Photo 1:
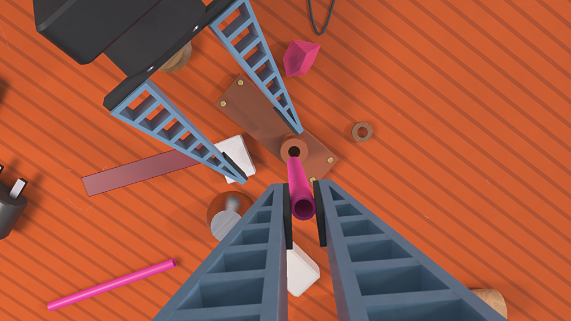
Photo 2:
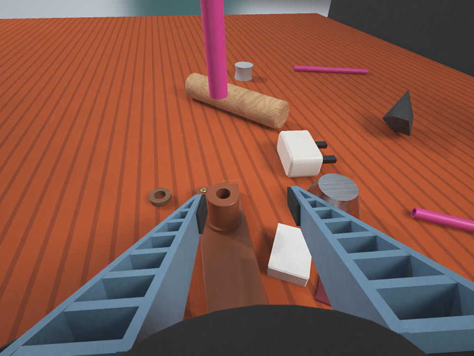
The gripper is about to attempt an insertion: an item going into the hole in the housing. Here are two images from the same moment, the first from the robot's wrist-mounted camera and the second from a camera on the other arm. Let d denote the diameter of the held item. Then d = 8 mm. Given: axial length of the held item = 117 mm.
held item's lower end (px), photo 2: (218, 95)
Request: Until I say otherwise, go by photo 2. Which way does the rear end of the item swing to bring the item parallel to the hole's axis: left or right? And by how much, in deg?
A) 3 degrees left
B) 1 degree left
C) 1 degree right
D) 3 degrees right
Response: D
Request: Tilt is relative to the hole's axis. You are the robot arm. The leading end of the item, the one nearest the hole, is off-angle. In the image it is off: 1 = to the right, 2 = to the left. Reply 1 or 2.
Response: 1
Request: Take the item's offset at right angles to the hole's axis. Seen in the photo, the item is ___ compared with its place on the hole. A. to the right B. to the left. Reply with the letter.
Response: B
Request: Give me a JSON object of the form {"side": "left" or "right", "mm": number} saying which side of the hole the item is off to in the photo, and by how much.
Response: {"side": "left", "mm": 1.4}
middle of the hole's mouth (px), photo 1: (294, 152)
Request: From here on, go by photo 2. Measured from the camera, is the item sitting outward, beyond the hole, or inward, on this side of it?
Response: Inward
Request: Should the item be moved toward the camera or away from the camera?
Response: away from the camera
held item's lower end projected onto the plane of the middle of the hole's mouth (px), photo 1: (293, 148)
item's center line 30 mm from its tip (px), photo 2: (212, 15)
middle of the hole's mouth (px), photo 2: (223, 193)
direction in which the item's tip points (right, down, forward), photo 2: [0.02, 0.72, 0.69]
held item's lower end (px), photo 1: (293, 163)
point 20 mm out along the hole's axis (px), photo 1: (294, 156)
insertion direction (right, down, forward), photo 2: [-0.03, 0.74, 0.67]
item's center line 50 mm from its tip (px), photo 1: (296, 176)
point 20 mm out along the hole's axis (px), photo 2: (222, 168)
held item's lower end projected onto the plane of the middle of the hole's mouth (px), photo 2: (221, 196)
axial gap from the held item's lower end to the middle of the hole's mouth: 64.4 mm
